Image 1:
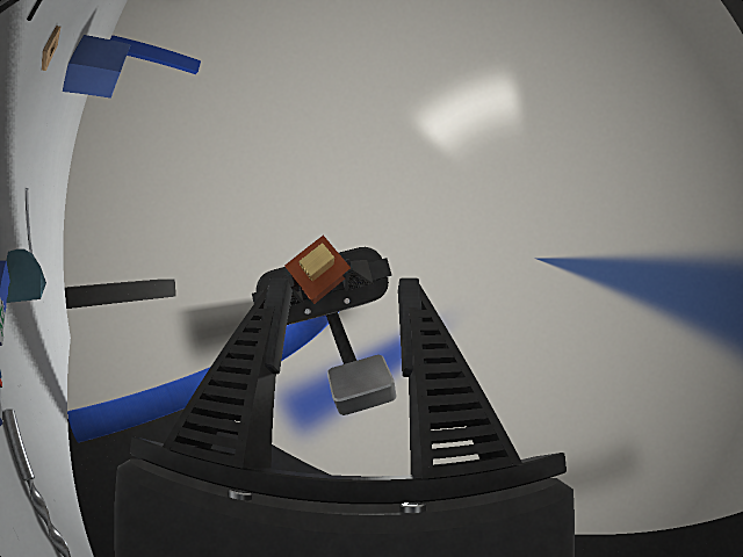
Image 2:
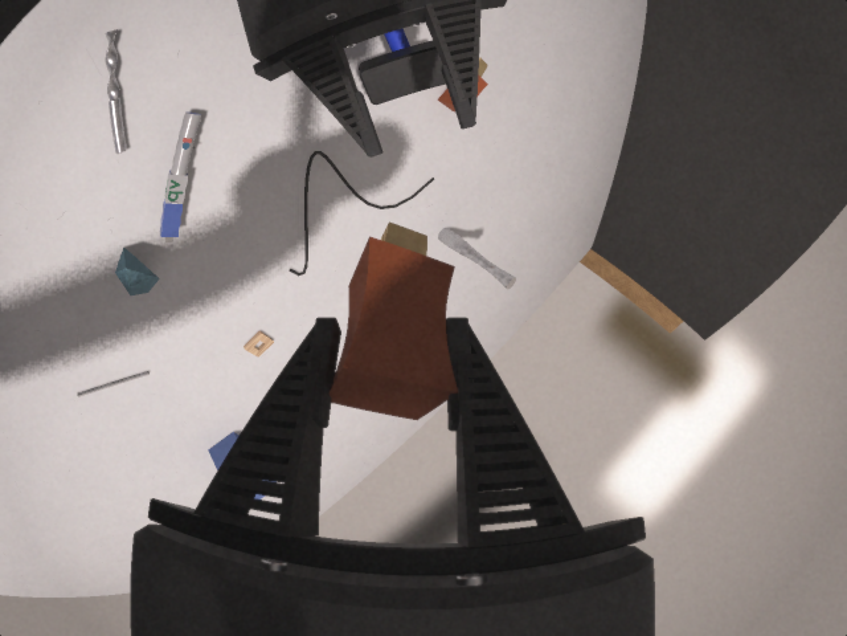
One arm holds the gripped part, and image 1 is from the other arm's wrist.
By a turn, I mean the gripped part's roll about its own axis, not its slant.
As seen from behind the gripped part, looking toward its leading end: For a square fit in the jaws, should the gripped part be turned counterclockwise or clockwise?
counterclockwise

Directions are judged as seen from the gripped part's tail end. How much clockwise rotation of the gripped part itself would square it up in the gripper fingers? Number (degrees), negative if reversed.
-24.6

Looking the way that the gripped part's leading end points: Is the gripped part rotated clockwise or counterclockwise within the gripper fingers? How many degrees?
24.6 deg clockwise
